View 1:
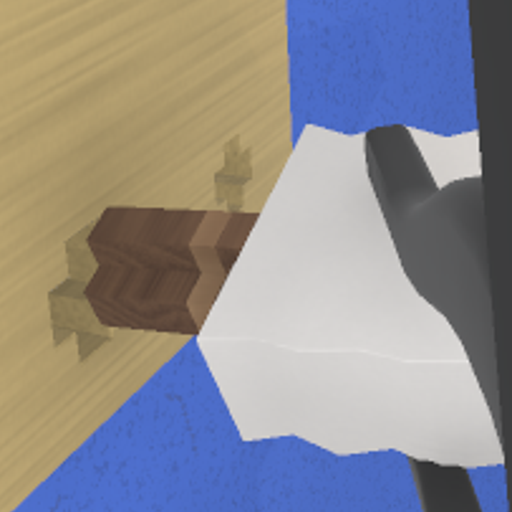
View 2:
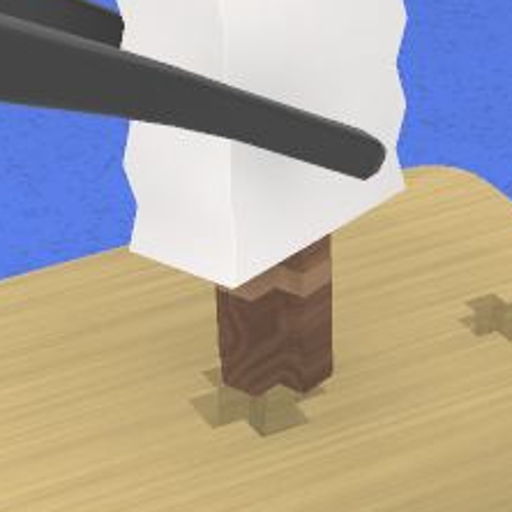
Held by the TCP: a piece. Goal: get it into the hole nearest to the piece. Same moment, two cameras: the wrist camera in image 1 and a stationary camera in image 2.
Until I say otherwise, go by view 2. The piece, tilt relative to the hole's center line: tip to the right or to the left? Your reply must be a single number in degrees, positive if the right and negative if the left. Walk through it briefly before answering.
Tip at (275, 369)
30 mm back along its center line: (267, 121)
If it were straight, that would be at (280, 132)
The difference has a component of 13.5 px to the left
At about 9.6 px/mm, that's 13.5 / 9.6 = 1.4 mm
Its rear end leans asin(1.4 / 30) = 3° that way, so its tip points to the right
=> +3
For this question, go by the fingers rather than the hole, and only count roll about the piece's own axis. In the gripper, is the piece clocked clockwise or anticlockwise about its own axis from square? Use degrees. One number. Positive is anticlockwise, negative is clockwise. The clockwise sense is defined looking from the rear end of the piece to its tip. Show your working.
Across its tip, its midline runs from (235, 353) to (317, 385)
Square in the fingers, that would run from (249, 346) to (302, 392)
So it's rolled about 21° anticlockwise
=> +21
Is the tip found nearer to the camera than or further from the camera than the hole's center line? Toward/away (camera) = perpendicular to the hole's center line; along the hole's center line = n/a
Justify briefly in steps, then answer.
View 2: tip at (275, 369), hole at (255, 394)
View 1: tip at (116, 265), hole at (90, 291)
Let g be the gap along the axis, d the offset away from view 2's camera, and s the offset to the right in view 2
s ≈ 2.1 mm
In view 2 it looks 2.9 mm out along the axis: 0.81 g + 0.59 d = 2.9
In view 1 it looks -3.2 mm across the axis (down is positive): -1.0 d - 0.03 s = -3.2
Solving: g = 1.3 mm, d = 3.1 mm
=> further
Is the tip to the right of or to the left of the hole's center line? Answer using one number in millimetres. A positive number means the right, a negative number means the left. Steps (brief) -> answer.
Tip at (275, 369), hole at (255, 394)
Gap along the axis ≈ 1.3 mm
Pushed straight in, it lands at (275, 378)
Its miss has a component of 19.0 px to the right
Scale that way ≈ 8.89 px/mm
Offset = 19.0 / 8.89 = 2.1 mm
=> +2.1
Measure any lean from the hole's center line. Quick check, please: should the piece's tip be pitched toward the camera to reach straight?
No
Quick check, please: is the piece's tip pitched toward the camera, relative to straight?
Yes
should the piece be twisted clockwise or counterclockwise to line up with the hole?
clockwise
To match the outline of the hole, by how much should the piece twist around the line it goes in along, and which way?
Clockwise, 21°.
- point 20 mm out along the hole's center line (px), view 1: (263, 324)
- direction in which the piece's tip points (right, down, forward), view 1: [-0.86, -0.06, 0.51]
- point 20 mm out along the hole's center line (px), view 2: (258, 241)
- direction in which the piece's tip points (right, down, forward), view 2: [0.06, 0.87, 0.49]
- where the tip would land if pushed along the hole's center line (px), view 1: (105, 263)
